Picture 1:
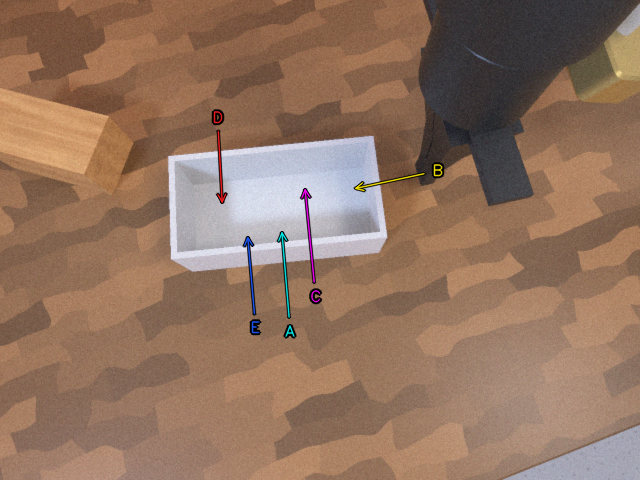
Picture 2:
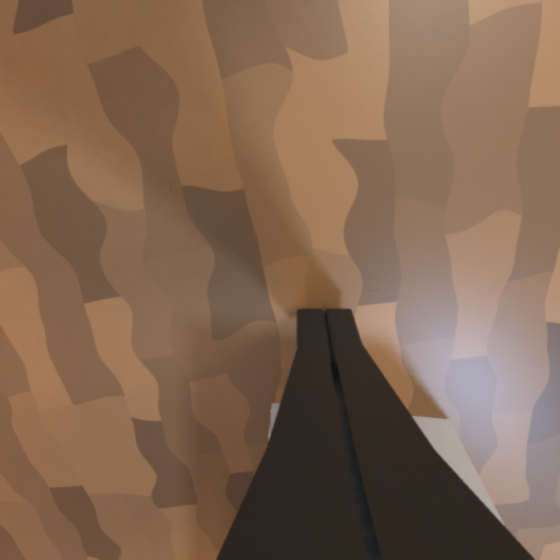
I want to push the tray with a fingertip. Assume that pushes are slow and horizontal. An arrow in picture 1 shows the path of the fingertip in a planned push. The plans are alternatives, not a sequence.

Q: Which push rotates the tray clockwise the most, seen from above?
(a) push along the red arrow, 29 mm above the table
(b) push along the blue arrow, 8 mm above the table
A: (b)
